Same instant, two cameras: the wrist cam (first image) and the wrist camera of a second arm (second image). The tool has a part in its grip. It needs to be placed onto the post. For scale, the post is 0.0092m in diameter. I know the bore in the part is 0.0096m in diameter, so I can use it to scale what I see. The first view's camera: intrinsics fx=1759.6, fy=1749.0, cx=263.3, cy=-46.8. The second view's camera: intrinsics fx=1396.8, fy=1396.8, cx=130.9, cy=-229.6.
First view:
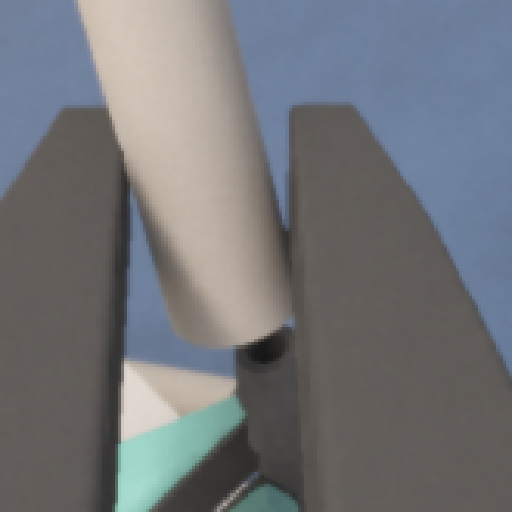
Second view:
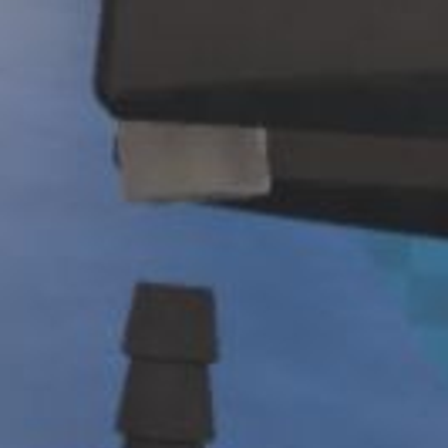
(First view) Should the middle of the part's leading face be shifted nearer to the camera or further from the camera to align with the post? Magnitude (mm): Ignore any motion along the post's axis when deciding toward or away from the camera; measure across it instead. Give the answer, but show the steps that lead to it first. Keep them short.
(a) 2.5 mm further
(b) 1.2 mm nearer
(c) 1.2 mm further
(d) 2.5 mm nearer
The first view: leading end at [236, 308], post at [267, 347]
The second view: leading end at [196, 198], post at [175, 284]
Let g be the gap along the axis, d the offset away from the first view's camera, and s the offset to the right in the first view
s ≈ -2.0 mm
In the first view it looks 4.6 mm out along the axis: 0.72 g + 0.7 d + 0.01 s = 4.6
In the second view it looks 1.4 mm across the axis (right is positive): -1.0 d - 0.1 s = 1.4
Solving: g = 7.6 mm, d = -1.2 mm
Answer: c
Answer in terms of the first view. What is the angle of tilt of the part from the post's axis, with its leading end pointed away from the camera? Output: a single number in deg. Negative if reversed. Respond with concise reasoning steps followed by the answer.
If it were straight, the part would be seen about 47° from end-on
It's seen about 57° from end-on
Its back end leans 57 - 47 = 10° further from the camera, so its leading end points nearer to the camera
Answer: -10
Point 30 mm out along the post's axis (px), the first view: [207, 128]
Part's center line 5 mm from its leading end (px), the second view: [190, 143]
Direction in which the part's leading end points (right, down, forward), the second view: [0.08, 0.94, -0.34]
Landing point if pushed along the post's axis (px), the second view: [190, 286]
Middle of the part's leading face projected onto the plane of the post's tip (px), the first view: [251, 360]
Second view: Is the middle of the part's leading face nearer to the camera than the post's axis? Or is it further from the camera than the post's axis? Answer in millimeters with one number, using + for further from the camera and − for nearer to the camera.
-1.8
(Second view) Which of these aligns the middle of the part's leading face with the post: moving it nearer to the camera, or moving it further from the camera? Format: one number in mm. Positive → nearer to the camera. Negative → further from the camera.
-1.8
